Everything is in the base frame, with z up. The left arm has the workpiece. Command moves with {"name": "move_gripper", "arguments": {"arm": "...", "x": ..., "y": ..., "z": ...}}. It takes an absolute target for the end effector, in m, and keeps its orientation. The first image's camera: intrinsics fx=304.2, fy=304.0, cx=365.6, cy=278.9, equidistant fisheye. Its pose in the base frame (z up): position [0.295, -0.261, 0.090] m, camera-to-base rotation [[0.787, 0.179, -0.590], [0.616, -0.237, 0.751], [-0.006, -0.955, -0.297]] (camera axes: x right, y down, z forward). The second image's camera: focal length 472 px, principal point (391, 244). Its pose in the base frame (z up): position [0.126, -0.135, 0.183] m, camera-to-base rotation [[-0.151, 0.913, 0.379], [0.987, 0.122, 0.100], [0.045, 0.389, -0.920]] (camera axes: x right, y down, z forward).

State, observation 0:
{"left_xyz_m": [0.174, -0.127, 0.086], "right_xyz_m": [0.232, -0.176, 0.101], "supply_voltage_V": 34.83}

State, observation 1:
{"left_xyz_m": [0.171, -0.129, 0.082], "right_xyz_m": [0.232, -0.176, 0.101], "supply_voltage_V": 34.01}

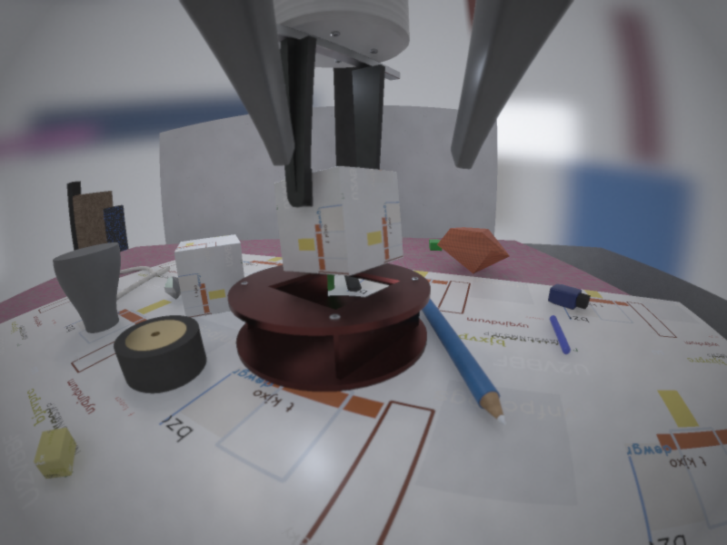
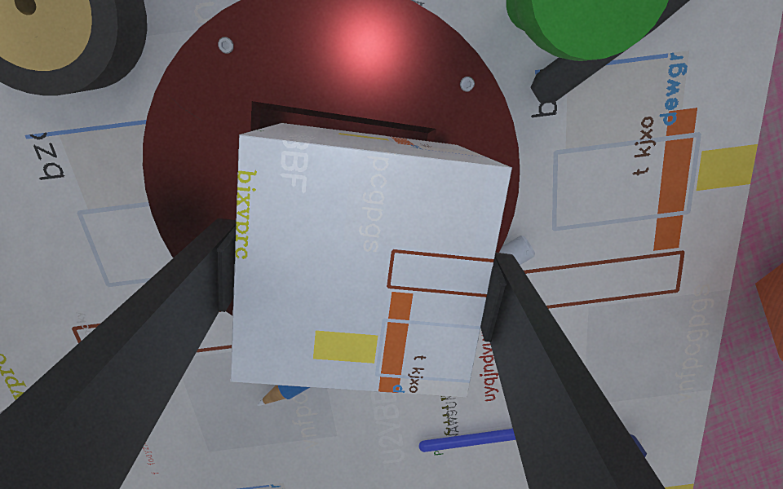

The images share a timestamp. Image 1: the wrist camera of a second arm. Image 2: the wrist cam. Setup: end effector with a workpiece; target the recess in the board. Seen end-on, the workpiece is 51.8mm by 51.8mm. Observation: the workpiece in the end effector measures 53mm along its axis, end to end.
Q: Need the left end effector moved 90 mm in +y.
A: {"name": "move_gripper", "arguments": {"arm": "left", "x": 0.171, "y": -0.039, "z": 0.082}}

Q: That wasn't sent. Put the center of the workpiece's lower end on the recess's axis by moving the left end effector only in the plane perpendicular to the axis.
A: {"name": "move_gripper", "arguments": {"arm": "left", "x": 0.170, "y": -0.138, "z": 0.082}}

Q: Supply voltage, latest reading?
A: 34.01 V
